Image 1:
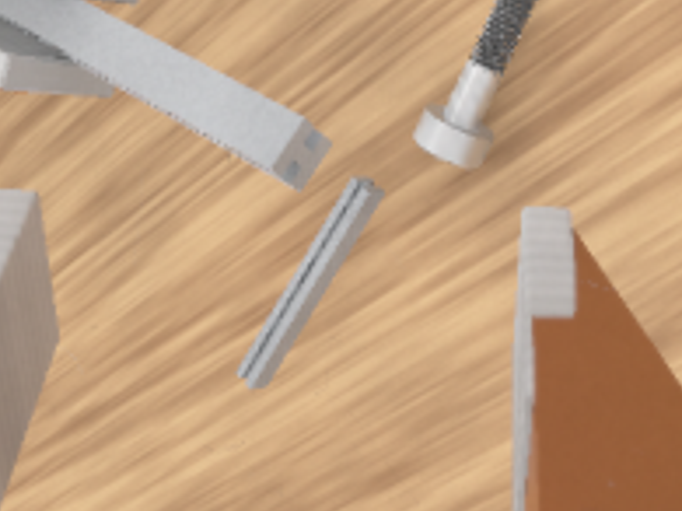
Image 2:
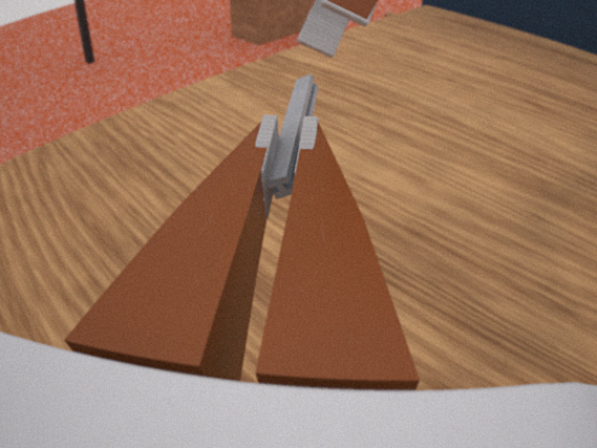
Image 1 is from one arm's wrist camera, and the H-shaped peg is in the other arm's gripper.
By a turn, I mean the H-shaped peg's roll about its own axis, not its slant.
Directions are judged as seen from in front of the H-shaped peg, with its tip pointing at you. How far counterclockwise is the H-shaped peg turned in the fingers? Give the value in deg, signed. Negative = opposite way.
-25

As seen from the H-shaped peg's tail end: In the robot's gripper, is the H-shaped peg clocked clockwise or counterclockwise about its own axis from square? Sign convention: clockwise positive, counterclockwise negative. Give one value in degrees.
-25
